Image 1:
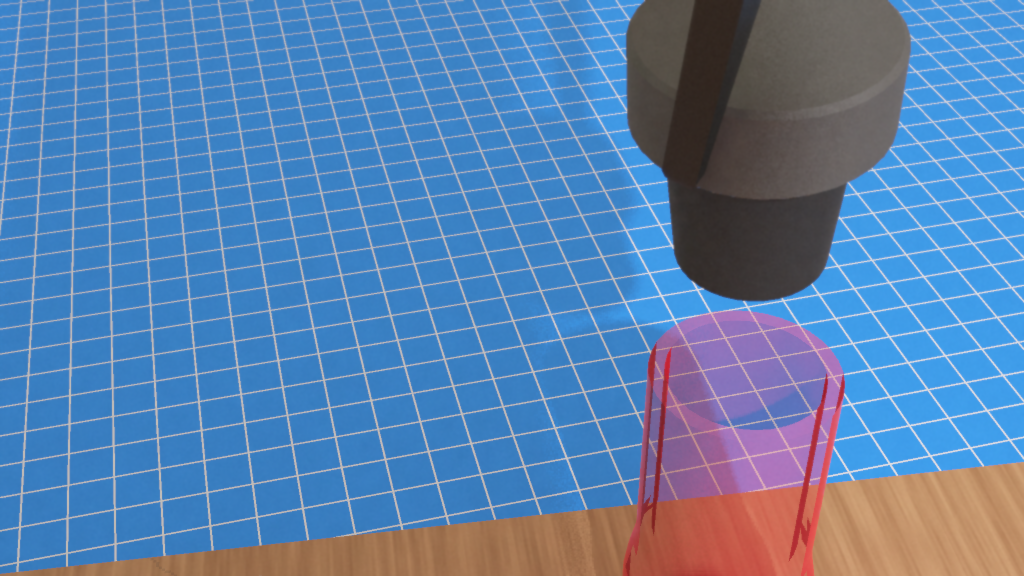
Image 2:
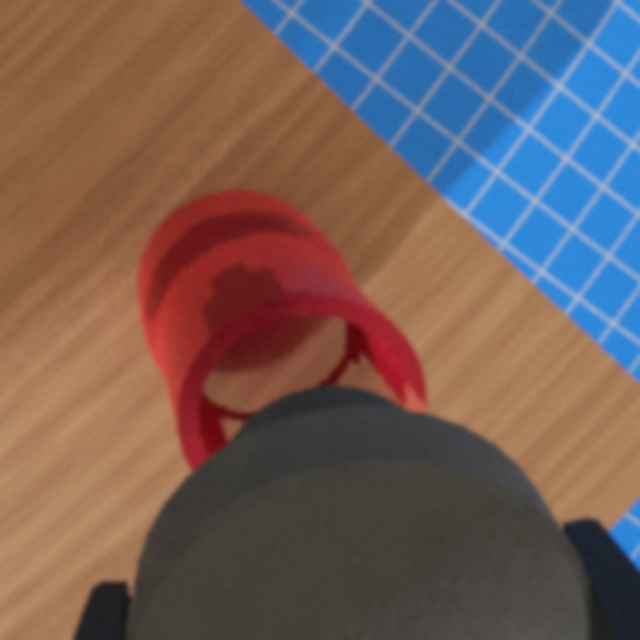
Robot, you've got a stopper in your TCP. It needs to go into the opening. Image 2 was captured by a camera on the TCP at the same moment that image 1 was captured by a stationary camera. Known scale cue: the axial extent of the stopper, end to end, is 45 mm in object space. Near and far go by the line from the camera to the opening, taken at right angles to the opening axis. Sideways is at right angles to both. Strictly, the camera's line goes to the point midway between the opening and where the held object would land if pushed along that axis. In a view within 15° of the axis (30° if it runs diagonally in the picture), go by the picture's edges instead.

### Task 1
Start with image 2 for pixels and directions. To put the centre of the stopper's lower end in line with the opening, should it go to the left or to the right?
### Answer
right
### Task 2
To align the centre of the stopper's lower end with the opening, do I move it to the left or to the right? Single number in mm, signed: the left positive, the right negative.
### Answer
-1.7
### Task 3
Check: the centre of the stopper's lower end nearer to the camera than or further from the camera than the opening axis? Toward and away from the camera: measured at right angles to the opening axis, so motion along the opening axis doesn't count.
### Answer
nearer
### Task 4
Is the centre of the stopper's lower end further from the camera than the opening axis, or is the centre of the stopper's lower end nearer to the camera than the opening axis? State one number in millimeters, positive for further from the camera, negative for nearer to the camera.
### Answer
-2.2
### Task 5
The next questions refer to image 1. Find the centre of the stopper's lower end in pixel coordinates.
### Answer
(750,247)
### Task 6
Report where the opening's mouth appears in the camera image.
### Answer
(745,372)
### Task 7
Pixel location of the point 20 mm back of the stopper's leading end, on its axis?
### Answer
(757,158)
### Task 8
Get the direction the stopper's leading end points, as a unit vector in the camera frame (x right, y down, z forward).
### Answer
[0.07, 0.72, 0.69]
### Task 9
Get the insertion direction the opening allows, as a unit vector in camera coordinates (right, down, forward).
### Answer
[0.01, 0.78, 0.62]
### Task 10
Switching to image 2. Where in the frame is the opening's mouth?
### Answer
(304,412)
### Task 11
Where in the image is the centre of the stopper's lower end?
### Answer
(327,483)
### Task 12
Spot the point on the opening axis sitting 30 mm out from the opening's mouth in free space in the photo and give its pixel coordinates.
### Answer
(345,488)
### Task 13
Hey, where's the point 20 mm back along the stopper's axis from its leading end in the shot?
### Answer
(341,552)
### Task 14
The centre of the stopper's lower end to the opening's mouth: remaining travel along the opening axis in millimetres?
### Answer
31.0 mm
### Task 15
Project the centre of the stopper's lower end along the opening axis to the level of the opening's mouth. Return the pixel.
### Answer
(287,405)
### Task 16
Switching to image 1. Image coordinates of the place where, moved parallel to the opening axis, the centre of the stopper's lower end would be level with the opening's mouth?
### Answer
(733,377)
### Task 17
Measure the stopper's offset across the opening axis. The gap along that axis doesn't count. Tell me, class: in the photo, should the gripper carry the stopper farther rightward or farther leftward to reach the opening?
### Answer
It should carry it farther rightward.
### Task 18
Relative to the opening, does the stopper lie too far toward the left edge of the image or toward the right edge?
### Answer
It lies too far toward the left edge.
